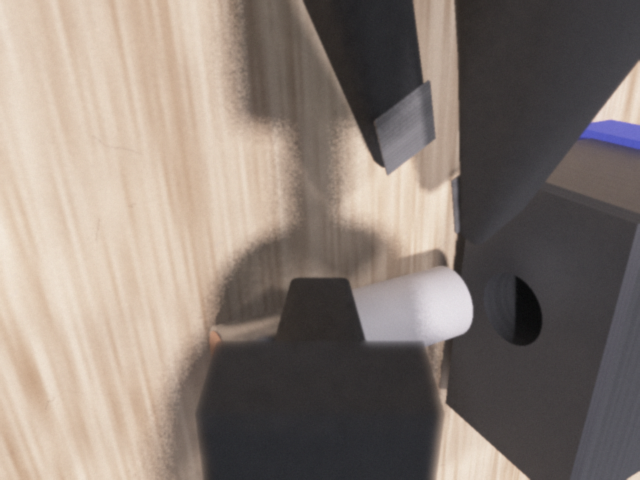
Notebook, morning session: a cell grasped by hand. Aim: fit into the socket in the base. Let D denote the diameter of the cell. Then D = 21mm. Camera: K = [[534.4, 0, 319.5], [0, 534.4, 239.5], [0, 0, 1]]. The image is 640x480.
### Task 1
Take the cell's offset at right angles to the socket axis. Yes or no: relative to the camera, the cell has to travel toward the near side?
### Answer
Yes

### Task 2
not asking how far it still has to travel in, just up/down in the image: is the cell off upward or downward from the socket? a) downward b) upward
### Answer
b

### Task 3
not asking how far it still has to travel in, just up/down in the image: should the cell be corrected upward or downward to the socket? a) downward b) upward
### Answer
a

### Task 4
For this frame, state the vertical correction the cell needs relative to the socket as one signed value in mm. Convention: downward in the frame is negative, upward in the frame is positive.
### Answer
-8.2 mm
